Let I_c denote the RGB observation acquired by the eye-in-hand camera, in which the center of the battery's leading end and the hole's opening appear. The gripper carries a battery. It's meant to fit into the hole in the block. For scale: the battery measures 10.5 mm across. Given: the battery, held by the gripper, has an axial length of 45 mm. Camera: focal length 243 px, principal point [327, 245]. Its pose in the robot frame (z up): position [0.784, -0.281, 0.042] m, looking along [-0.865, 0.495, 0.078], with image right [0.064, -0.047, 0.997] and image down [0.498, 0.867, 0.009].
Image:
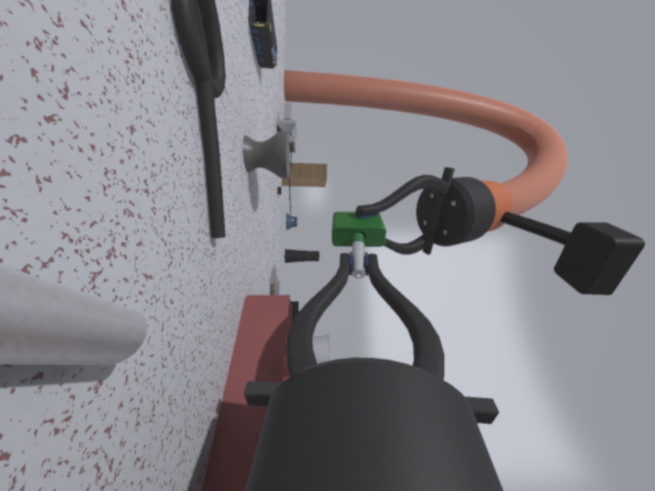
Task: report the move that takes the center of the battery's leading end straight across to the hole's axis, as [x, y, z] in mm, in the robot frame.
[0.2, 0.1, 1.6]
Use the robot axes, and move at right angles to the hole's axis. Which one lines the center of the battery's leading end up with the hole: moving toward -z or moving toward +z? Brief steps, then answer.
Move to the right ≈ 1.5 mm, along [0.11, -0.23, 0.97]
Move further from the camera ≈ 0.5 mm, along [0.03, 0.97, 0.23]
z: 1.5 × 0.97 + 0.5 × 0.23 = 1.6 mm
Answer: +z
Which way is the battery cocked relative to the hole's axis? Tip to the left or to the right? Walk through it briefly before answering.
Tip at [357, 237]
30 mm back along its center line: [358, 261]
If it were straight, that would be at [360, 255]
The difference has a component of 2.8 px to the left
At about 1.29 px/mm, that's 2.8 / 1.29 = 2.2 mm
Its rear end leans asin(2.2 / 30) = 4° that way, so its tip points to the right
Answer: right
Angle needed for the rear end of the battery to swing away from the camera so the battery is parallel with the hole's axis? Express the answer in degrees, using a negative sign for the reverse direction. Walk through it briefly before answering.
If it were straight, the battery would be seen about 28° from end-on
It's seen about 39° from end-on
Its rear end leans 39 - 28 = 11° further from the camera, so its tip points nearer to the camera
Answer: -11
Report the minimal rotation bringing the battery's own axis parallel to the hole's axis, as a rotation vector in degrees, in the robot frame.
[-1, -2, -11]
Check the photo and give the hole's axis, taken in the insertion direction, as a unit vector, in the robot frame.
[-0.99, 0.00, 0.11]
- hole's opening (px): [359, 236]
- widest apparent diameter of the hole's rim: 12 px
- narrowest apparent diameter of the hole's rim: 11 px
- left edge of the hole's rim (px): [353, 237]
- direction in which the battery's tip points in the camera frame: [0.08, -0.65, 0.75]
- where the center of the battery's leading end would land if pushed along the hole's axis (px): [357, 236]
